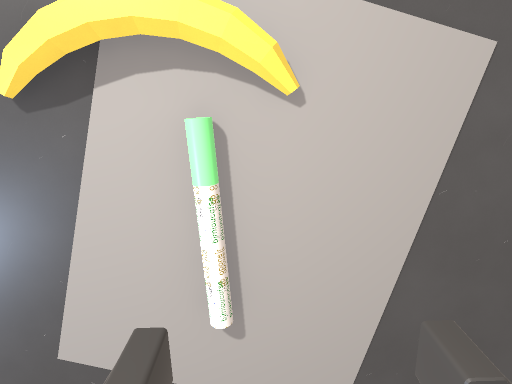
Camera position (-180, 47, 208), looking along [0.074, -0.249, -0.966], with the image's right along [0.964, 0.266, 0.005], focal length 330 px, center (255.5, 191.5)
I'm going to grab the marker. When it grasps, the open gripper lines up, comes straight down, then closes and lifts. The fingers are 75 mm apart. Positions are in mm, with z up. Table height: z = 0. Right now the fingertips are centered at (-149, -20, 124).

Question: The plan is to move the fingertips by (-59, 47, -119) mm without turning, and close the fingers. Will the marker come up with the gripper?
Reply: Yes

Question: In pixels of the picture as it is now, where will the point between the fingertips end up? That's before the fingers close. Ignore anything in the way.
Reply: (201, 124)

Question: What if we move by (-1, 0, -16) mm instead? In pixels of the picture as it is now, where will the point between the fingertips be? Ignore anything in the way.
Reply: (284, 317)

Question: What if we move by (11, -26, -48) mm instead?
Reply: (289, 327)
